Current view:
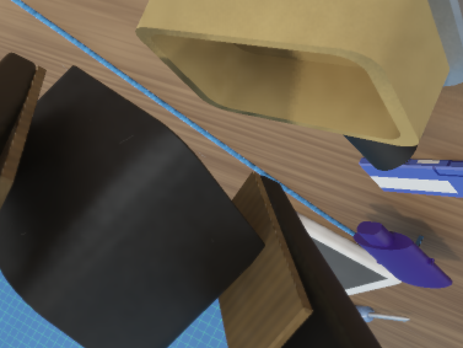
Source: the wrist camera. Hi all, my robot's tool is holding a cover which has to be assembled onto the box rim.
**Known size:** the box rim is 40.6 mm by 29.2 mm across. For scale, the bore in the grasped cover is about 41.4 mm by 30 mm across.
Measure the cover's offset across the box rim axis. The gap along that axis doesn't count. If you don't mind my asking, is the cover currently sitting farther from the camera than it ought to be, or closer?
farther
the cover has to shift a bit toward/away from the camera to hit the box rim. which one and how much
toward, 16 mm
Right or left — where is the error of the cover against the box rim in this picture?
Left
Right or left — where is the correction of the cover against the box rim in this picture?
Right
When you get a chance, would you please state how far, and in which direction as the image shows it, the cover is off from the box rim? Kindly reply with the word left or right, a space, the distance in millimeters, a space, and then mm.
left 12 mm
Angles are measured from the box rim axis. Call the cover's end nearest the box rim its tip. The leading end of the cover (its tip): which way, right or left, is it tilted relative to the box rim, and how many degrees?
Right, 21°
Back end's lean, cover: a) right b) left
b
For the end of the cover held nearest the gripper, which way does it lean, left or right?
left
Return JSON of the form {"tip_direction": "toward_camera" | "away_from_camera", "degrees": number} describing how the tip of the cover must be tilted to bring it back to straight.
{"tip_direction": "away_from_camera", "degrees": 2}
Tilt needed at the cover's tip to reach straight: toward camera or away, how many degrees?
Away, 2°
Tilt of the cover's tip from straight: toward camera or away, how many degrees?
Toward, 2°
